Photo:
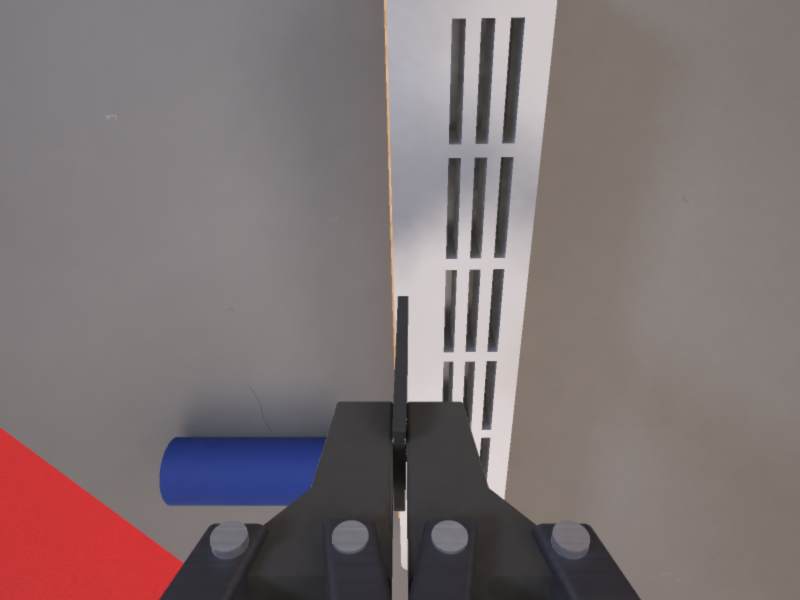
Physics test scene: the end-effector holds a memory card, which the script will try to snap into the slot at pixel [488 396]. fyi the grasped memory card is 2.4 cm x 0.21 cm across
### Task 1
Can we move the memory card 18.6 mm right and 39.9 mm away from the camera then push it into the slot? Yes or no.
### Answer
No. Swing the memory card's back end 3° right and 10° towards the camera, pivoting on its leading end. Then make that move, and guide it straight in.

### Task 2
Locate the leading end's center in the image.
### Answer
(403, 339)

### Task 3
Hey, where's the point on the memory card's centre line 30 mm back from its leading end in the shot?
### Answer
(399, 464)

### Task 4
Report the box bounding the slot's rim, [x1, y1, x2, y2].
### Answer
[481, 360, 496, 430]

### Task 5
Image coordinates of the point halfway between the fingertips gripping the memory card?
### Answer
(399, 432)

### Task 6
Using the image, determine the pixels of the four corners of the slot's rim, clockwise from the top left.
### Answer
(486, 361), (496, 360), (491, 429), (481, 430)

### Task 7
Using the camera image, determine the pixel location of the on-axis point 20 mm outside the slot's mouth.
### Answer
(499, 448)

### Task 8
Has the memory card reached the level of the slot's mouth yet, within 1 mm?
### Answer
no

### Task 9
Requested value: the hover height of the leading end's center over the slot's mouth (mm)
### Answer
25.7 mm

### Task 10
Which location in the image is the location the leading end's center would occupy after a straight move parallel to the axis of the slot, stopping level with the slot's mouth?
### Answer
(402, 281)

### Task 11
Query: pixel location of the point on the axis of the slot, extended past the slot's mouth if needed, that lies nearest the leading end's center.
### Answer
(503, 465)

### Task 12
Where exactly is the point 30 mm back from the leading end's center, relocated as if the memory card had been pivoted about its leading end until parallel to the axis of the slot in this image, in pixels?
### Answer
(403, 442)
